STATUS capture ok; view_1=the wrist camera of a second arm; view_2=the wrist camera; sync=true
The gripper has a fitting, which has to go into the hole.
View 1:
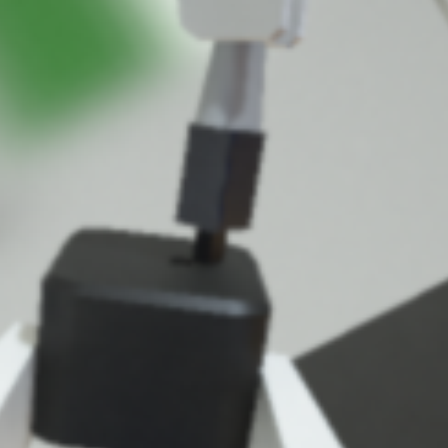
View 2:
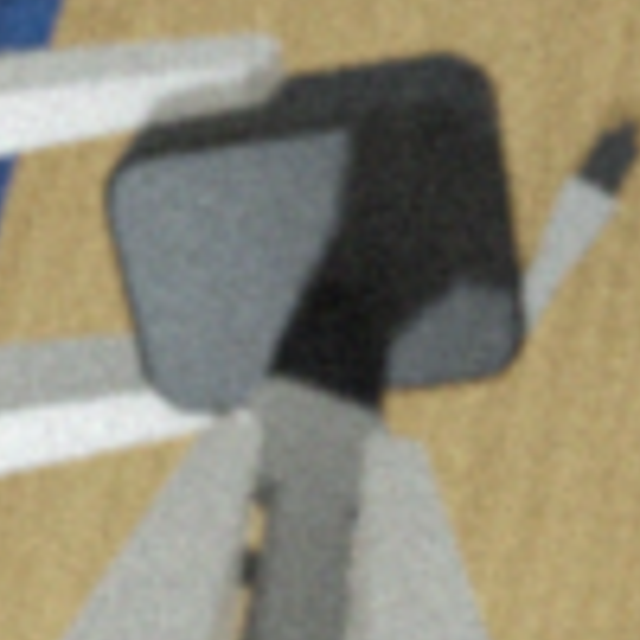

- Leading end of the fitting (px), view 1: (207, 262)
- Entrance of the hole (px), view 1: (181, 261)
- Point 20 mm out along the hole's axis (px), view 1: (198, 116)
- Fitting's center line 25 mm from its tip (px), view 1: (235, 81)
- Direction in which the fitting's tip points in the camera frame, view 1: [-0.13, 0.91, 0.38]
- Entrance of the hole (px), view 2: (323, 296)
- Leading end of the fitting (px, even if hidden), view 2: (331, 331)
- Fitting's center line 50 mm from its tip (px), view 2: (293, 630)
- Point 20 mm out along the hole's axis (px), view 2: (304, 385)
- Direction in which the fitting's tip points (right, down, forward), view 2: [0.09, -0.55, 0.83]
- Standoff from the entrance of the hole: 0.2 mm
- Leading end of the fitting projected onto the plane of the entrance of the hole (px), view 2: (332, 330)
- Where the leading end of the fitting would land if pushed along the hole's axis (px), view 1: (207, 264)
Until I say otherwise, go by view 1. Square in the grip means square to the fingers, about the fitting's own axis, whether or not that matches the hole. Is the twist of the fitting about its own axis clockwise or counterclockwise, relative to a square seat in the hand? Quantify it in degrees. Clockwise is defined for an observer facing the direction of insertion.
Unclear from this view: somewhere between 36 degrees clockwise and 2 degrees clockwise. A closer look or another angle would help.
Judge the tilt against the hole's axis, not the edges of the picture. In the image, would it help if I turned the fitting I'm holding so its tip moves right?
Yes
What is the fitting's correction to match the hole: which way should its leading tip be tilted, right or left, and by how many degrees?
Right, 2 degrees
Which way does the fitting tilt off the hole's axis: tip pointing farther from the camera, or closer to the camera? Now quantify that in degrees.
Closer, 1 degree
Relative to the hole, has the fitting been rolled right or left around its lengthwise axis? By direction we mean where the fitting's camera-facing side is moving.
Left
